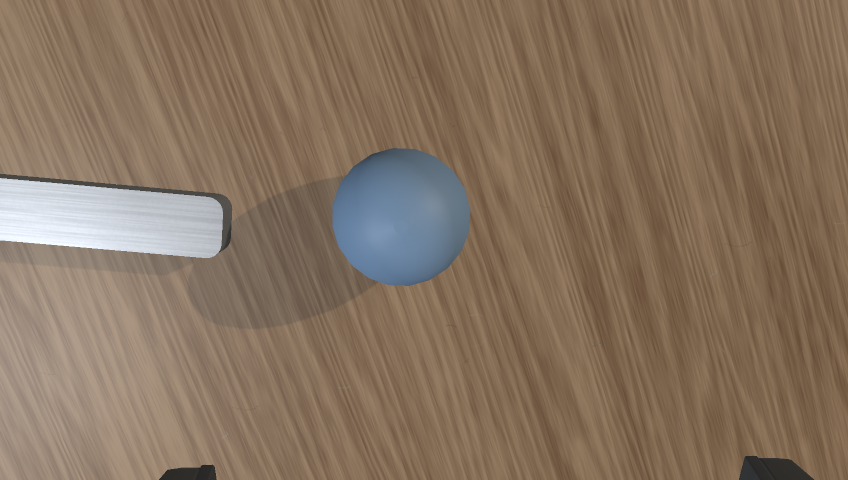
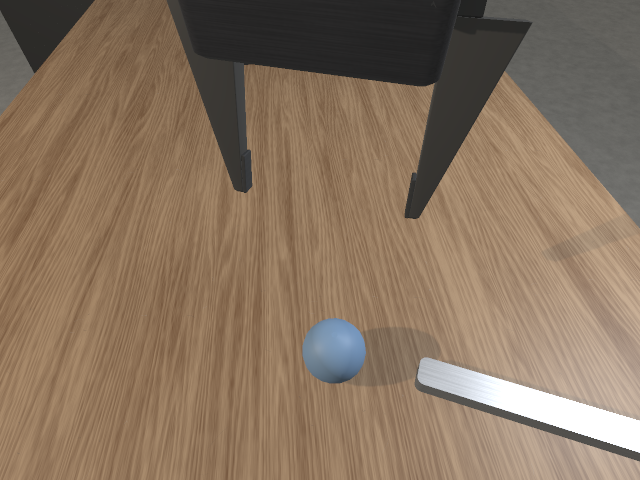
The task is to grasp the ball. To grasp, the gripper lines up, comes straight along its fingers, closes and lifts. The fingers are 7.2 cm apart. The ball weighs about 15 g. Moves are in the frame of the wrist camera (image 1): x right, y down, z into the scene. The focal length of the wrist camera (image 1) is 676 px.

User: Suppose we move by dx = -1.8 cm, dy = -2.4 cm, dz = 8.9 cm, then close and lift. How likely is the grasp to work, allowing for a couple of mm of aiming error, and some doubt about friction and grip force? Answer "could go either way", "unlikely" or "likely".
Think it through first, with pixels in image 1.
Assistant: Open fingertips: [253, 275] and [520, 273]
Their height above the table: 1.8 cm
Way in: clear.
The fingers overlap it by 1.1 cm from their tips.
They only catch its edge, so the first finger pushes it aside.
Answer: unlikely

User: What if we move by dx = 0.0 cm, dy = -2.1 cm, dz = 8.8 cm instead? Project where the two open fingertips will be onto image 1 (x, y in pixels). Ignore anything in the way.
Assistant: [318, 286] and [586, 283]

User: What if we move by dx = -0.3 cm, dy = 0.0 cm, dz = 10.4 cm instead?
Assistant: [318, 354] and [564, 351]

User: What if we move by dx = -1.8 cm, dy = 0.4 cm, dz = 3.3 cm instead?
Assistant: [174, 439] and [560, 433]
